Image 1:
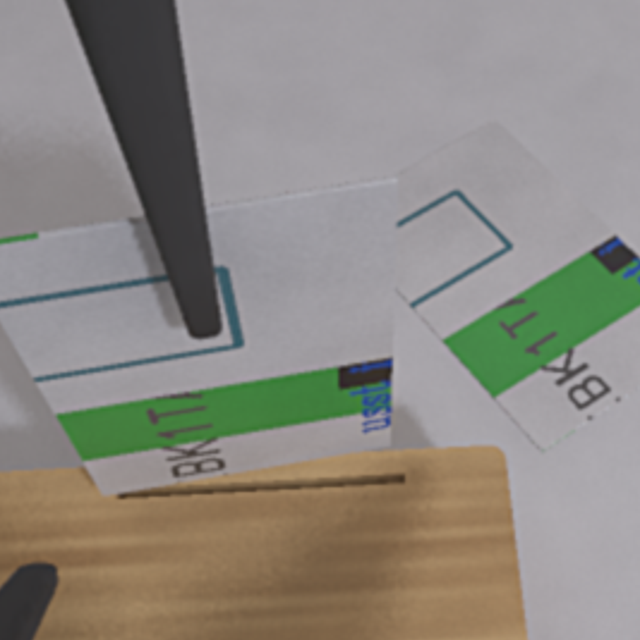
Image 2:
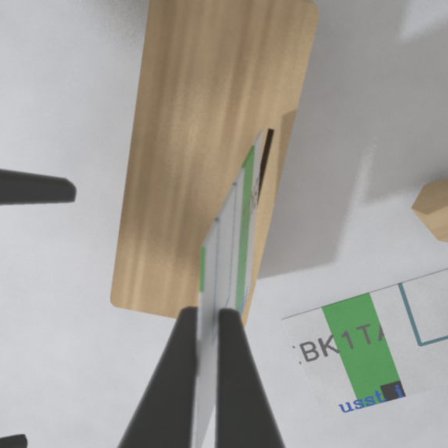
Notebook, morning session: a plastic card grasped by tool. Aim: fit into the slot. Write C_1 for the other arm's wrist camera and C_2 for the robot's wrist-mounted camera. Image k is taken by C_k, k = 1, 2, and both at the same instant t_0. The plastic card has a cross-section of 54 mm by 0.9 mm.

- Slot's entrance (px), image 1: [260, 486]
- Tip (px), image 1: [247, 469]
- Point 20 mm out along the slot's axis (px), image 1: [249, 434]
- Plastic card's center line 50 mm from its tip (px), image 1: [215, 346]
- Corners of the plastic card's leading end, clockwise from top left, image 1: [110, 490], [382, 443], [383, 447], [110, 495]
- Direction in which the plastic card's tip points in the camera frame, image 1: [0.01, 0.38, 0.92]
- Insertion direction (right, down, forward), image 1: [0.02, 0.49, 0.87]
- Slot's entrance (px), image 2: [253, 209]
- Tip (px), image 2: [255, 212]
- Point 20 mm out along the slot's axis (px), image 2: [252, 234]
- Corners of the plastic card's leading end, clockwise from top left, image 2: [259, 133], [262, 134], [251, 282], [248, 282]
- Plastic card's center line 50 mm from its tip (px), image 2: [228, 284]
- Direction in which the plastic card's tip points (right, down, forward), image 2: [0.19, -0.40, 0.90]
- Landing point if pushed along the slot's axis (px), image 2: [255, 204]
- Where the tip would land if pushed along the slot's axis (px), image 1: [251, 485]
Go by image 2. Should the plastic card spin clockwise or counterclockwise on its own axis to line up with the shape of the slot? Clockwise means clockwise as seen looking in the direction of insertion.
Clockwise
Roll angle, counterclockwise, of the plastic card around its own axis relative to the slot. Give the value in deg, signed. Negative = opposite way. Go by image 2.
7.6
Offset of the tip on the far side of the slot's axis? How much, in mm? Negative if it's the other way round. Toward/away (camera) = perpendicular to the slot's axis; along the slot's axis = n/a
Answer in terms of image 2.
-2
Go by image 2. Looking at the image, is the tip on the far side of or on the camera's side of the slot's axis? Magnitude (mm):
Camera's side, 2 mm
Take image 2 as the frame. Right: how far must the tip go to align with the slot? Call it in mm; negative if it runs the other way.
0
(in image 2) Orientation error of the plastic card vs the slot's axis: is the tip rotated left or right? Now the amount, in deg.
Right, 7.0°
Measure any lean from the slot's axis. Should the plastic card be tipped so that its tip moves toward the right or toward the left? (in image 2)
Its tip should move toward the left.
